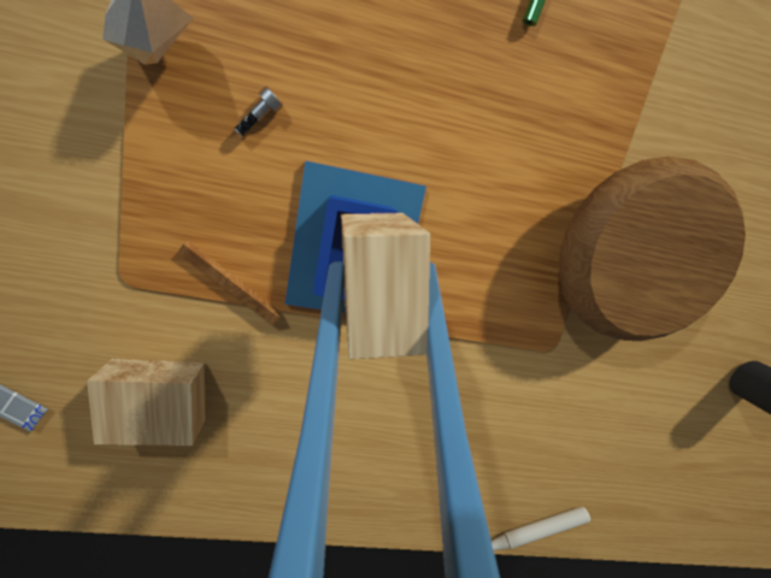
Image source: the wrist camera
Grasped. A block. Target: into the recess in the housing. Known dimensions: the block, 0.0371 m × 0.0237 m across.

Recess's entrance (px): (355, 254)
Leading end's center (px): (373, 260)
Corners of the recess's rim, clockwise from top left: (337, 210), (388, 220), (373, 294), (324, 286)
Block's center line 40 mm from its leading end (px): (384, 290)
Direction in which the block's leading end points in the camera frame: [-0.12, -0.29, 0.95]
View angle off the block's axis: 14°
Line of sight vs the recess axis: 13°
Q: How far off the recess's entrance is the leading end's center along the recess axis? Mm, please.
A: Can't tell exactly when looking along the axis: roughly 32 to 53 mm. A side view would settle it.
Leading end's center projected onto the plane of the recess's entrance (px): (366, 243)
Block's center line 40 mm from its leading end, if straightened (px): (385, 290)
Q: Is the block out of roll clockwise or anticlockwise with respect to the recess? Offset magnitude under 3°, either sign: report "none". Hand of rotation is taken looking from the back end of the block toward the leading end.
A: Anticlockwise
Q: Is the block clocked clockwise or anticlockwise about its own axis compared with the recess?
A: Anticlockwise
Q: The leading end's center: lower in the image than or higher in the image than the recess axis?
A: Higher
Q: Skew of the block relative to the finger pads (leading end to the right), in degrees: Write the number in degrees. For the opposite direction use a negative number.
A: -6
